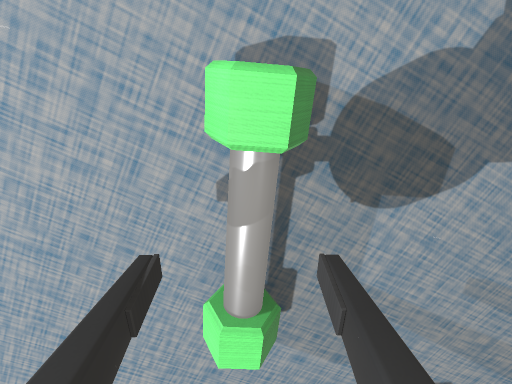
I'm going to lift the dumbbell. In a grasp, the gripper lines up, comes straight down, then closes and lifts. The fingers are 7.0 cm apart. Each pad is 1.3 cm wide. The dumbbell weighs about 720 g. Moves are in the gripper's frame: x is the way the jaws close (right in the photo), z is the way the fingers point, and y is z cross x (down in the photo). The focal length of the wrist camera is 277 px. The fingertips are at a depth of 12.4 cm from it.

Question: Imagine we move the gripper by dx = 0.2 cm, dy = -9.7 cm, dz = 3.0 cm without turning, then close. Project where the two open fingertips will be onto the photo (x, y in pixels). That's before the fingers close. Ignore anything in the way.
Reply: (159, 24) and (330, 27)

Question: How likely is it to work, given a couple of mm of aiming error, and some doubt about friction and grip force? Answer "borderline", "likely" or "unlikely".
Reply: unlikely
